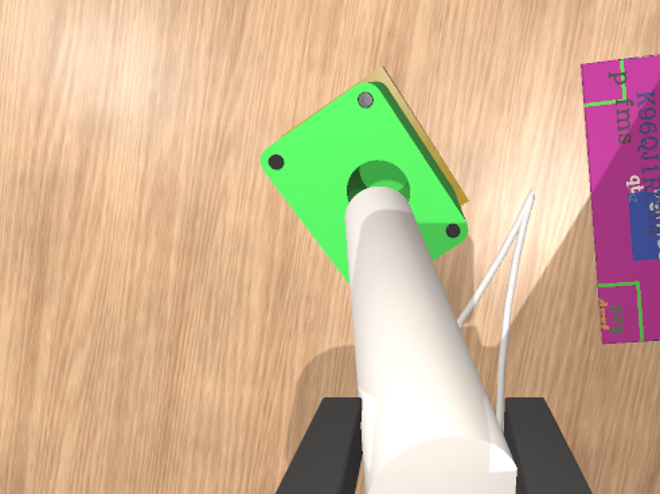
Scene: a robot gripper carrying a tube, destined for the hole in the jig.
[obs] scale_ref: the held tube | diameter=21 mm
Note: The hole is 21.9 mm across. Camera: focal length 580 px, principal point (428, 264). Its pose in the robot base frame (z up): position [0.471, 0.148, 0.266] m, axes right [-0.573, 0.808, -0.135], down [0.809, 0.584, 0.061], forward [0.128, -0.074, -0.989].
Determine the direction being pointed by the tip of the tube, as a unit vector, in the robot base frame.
[-0.12, -0.43, -0.90]

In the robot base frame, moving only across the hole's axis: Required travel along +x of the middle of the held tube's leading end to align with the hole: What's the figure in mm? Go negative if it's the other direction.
-2.9

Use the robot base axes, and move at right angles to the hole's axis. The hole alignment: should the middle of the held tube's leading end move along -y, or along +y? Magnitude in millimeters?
3.1 mm -y

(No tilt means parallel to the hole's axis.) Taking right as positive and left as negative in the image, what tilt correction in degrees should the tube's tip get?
7.3°

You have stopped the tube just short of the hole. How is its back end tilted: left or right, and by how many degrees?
Right, 7.3°

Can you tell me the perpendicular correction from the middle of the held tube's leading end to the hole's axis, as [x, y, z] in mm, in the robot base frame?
[-2.9, -3.1, 1.2]

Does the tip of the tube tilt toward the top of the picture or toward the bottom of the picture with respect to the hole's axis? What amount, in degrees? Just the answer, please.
6.1° up

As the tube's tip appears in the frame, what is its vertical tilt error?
Tip tilted up

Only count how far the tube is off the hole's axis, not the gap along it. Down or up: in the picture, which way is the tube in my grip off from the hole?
down

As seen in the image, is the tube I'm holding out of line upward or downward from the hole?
downward
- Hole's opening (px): (378, 191)
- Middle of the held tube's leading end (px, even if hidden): (378, 217)
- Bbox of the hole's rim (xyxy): [346, 160, 410, 222]
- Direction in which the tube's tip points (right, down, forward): [-0.16, -0.40, 0.90]
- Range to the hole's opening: 20.1 cm
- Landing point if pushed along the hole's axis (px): (381, 204)
